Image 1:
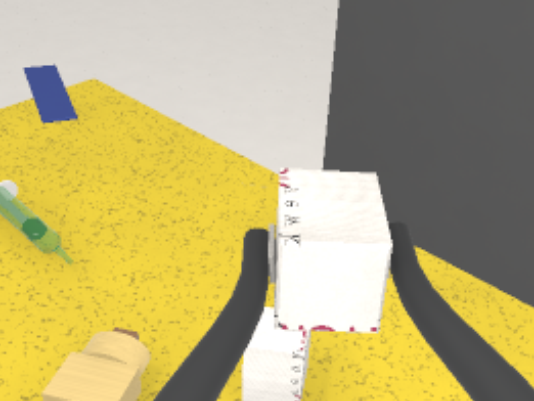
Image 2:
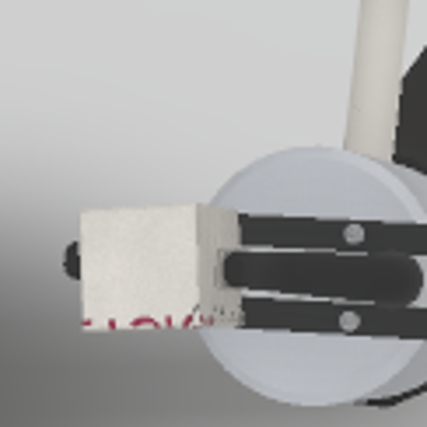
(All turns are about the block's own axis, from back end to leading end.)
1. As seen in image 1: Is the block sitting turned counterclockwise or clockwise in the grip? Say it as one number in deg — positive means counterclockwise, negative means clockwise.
-6
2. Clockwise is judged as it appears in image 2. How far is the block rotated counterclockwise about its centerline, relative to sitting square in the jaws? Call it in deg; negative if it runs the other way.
+6
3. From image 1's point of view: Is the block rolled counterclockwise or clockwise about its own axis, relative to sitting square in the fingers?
Clockwise
